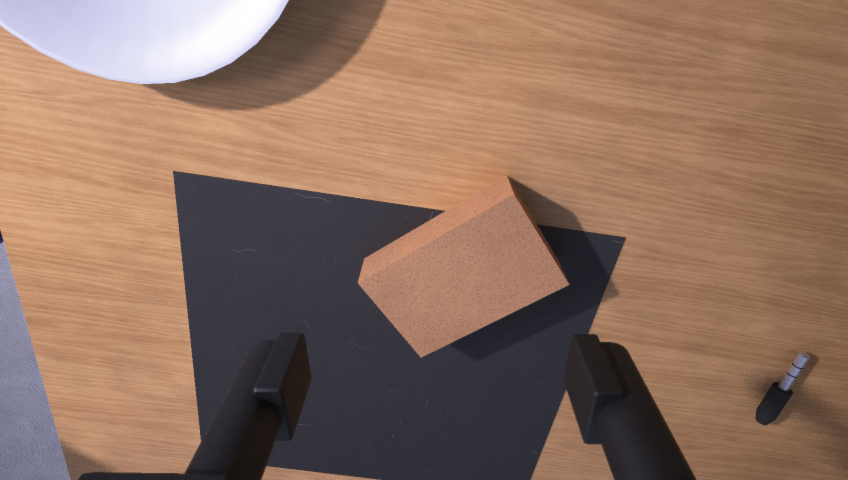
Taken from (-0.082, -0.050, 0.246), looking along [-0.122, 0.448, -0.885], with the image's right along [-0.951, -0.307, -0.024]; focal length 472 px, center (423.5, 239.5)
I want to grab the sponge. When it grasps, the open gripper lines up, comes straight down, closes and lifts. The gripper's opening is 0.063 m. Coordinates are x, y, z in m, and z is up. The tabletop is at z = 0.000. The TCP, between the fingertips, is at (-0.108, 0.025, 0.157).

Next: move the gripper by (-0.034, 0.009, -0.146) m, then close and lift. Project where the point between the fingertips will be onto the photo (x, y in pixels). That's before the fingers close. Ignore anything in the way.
(491, 199)

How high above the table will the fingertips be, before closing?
0.011 m

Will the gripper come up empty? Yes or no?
Yes
